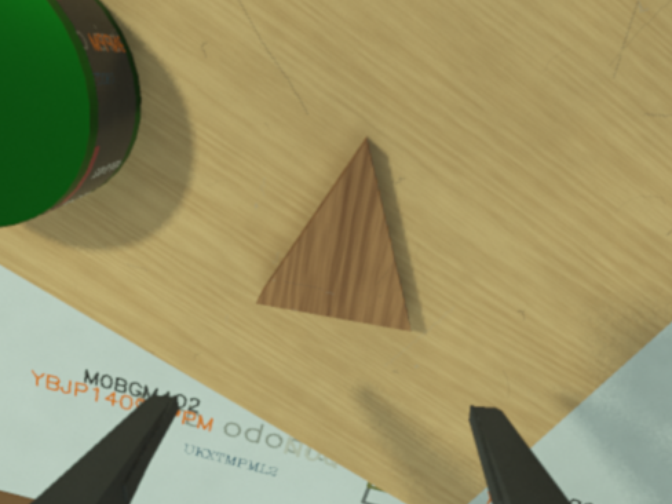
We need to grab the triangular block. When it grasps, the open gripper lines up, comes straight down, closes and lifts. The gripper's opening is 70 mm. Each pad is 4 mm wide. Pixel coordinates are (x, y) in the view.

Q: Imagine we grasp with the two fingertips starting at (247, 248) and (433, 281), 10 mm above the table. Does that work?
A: Yes.
